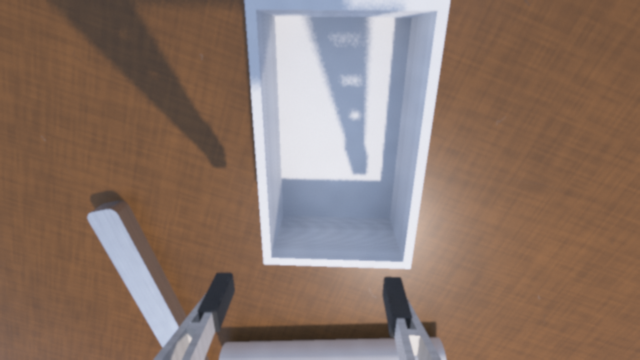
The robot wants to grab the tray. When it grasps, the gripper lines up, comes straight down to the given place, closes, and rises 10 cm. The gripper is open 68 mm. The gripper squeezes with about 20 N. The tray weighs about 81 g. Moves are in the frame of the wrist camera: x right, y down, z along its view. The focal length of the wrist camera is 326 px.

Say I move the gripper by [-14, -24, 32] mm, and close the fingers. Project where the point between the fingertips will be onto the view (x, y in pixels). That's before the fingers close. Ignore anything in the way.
[284, 222]

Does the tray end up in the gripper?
Yes
